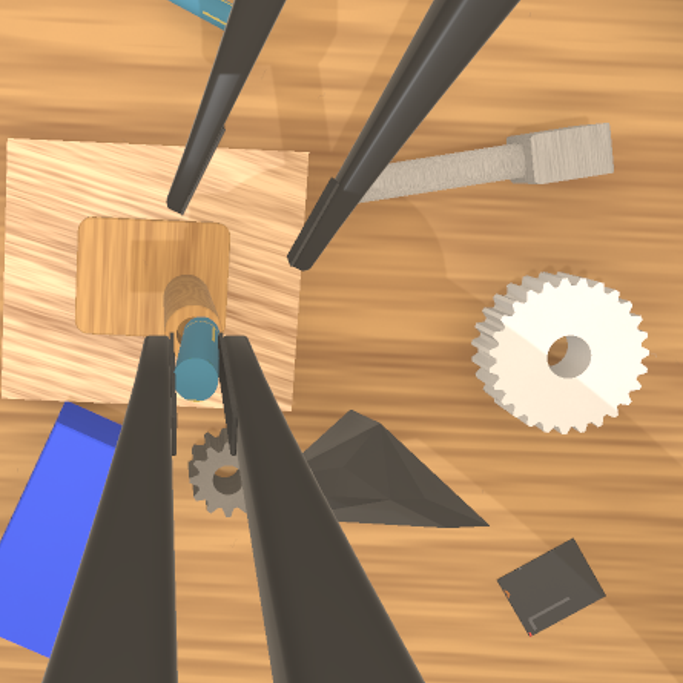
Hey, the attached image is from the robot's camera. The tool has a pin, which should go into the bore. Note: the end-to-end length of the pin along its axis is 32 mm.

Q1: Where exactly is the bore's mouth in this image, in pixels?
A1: (193, 334)
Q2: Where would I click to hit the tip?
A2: (201, 334)
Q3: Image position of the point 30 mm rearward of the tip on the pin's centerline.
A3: (195, 377)
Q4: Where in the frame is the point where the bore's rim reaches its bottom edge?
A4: (193, 351)
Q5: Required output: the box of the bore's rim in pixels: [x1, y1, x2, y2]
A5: [176, 317, 211, 351]
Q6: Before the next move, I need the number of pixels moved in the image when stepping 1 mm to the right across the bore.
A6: 3.6
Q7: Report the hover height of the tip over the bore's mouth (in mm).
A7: 17.1 mm
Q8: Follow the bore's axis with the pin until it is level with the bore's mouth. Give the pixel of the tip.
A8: (197, 317)
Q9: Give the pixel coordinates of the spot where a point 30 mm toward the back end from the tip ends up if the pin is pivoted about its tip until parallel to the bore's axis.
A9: (211, 374)
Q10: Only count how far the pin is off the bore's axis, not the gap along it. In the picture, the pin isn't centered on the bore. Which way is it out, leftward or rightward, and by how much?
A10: Rightward, 1.0 mm
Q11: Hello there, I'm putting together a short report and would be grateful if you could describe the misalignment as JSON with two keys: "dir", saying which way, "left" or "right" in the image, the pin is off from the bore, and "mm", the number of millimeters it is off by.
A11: {"dir": "right", "mm": 1.0}
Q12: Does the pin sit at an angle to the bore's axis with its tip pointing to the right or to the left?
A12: Right
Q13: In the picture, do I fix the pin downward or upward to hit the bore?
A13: Fix it downward in the picture.
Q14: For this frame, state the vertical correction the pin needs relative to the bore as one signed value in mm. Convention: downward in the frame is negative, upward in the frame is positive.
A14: -4.6 mm
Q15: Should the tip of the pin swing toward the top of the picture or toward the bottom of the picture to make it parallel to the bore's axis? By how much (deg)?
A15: Down, 1.2°
